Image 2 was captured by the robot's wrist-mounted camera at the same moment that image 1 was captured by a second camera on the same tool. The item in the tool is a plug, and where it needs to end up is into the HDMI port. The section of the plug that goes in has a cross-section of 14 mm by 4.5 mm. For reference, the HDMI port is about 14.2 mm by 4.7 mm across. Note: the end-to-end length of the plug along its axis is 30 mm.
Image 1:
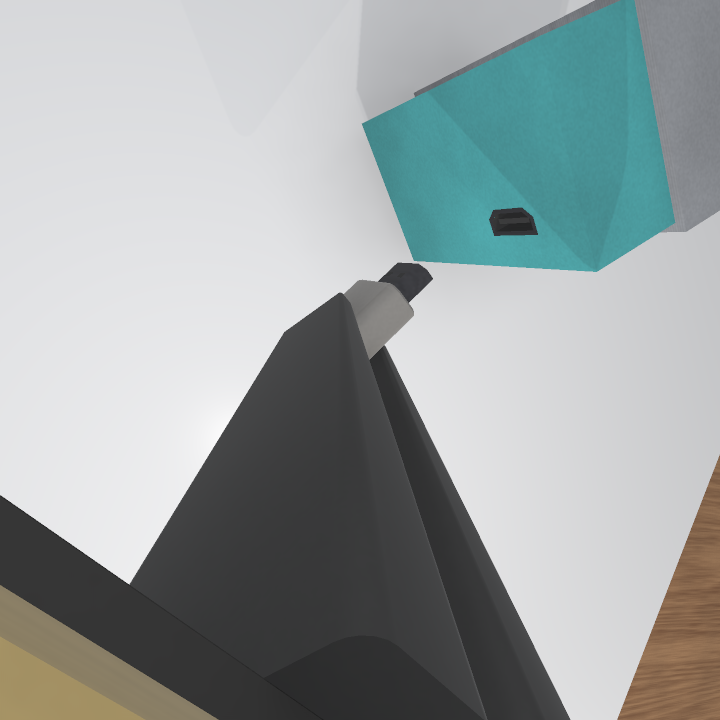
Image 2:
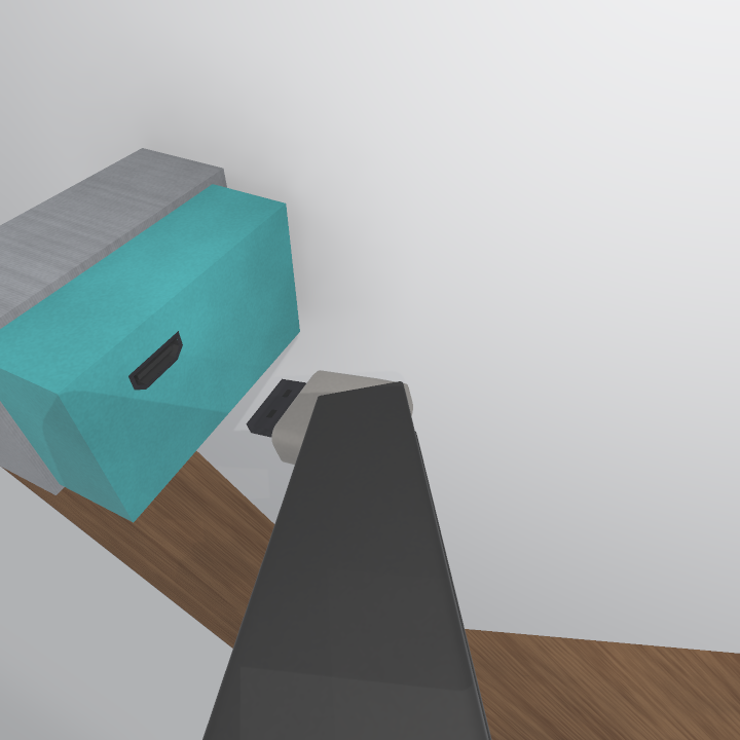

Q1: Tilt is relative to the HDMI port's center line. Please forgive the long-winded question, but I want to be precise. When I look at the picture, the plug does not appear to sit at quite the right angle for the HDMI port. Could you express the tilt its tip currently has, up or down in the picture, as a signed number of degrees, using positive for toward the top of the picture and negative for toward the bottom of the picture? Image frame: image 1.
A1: +14°
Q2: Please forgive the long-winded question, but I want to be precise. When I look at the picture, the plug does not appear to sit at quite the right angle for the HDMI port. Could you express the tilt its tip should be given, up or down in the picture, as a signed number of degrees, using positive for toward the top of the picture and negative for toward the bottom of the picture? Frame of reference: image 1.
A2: -14°
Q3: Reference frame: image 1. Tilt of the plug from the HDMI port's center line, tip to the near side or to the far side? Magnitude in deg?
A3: near side, 5°
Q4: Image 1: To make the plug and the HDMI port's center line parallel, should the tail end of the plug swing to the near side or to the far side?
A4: near side
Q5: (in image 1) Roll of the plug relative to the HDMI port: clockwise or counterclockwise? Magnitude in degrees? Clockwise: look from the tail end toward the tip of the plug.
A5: counterclockwise, 1°
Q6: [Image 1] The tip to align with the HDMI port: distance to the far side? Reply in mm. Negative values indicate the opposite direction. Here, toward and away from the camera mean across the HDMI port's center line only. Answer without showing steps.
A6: -0.3
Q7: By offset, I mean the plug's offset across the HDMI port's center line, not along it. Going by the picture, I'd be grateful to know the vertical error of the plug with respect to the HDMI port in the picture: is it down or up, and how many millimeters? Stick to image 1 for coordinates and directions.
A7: Up, 1.4 mm
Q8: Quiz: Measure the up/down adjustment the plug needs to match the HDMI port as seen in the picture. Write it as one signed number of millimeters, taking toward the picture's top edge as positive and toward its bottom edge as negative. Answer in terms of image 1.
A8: -1.4 mm
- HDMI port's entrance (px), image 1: (511, 222)
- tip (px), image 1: (413, 269)
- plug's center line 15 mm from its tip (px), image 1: (367, 313)
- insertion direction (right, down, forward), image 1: [0.83, -0.49, 0.27]
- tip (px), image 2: (267, 407)
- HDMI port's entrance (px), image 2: (158, 363)
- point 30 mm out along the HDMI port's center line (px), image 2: (268, 407)
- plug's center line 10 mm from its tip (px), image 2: (305, 415)
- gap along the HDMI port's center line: 29.1 mm
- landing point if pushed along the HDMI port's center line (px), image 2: (161, 365)
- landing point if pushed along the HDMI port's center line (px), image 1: (507, 217)
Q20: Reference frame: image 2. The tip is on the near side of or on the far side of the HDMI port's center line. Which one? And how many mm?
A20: far side, 1.4 mm
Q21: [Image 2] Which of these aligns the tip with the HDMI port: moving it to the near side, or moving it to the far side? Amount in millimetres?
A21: near side, 1.4 mm
